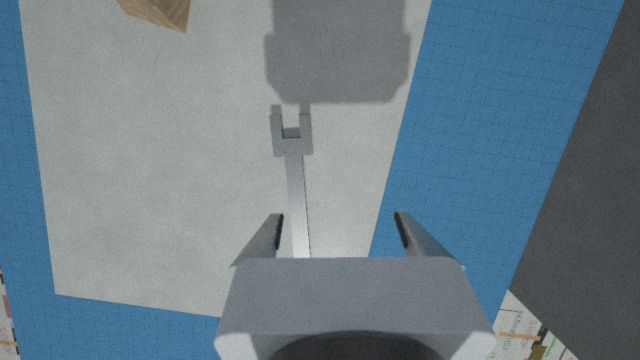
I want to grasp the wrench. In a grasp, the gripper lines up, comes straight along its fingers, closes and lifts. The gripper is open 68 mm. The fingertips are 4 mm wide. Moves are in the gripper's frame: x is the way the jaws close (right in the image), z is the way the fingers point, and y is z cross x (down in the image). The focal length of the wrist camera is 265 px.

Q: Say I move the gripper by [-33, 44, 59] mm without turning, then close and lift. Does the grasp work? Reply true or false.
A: true

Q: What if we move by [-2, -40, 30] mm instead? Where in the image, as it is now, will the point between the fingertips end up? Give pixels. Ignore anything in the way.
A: [334, 134]

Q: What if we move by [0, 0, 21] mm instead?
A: [337, 193]

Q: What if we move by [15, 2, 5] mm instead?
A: [362, 211]

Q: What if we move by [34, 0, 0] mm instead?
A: [394, 214]
